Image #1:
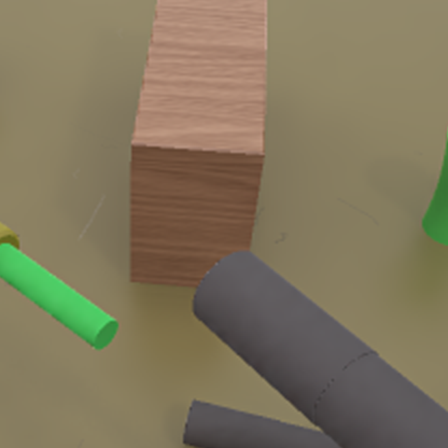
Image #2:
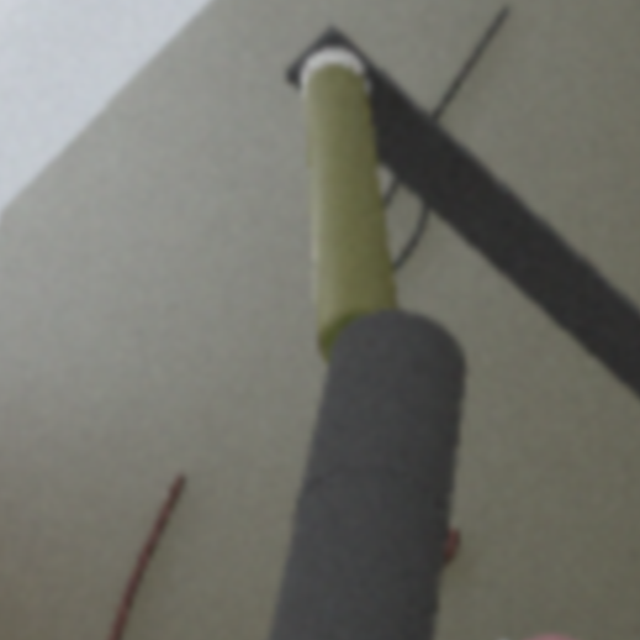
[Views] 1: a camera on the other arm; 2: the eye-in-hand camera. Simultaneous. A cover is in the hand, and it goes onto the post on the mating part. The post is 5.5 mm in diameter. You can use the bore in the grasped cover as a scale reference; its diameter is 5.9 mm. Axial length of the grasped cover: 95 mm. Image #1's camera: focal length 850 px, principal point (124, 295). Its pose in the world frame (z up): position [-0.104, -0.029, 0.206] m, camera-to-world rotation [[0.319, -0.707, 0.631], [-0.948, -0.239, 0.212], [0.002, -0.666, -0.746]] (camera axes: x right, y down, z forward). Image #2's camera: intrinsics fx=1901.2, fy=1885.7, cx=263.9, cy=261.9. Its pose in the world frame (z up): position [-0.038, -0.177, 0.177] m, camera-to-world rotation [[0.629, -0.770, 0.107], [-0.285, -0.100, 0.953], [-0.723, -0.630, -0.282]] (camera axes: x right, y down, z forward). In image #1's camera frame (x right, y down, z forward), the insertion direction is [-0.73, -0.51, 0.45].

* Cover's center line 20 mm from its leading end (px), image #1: (322, 369)
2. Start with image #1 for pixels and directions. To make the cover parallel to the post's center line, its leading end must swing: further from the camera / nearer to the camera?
Nearer
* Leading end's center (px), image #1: (223, 285)
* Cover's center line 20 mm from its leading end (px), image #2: (376, 496)
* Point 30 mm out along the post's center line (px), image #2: (390, 628)
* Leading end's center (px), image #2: (398, 365)
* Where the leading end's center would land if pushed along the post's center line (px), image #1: (162, 245)
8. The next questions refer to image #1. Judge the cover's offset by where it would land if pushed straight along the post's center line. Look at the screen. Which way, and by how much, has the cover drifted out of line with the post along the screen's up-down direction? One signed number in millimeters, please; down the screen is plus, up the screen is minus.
-16 mm
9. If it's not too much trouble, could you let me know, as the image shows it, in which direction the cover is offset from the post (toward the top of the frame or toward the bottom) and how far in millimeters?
Toward the top of the frame, 16 mm
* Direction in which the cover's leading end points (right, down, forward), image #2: [0.15, -0.50, 0.85]
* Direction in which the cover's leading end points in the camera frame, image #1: [-0.60, -0.57, 0.56]
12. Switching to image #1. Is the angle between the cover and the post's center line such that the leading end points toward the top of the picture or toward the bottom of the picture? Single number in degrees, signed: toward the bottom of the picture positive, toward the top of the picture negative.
-7
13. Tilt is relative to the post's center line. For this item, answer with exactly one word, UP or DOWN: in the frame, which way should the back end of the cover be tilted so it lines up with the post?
UP
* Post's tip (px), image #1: (106, 335)
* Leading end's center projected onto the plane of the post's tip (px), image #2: (390, 309)
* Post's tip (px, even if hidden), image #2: (372, 455)
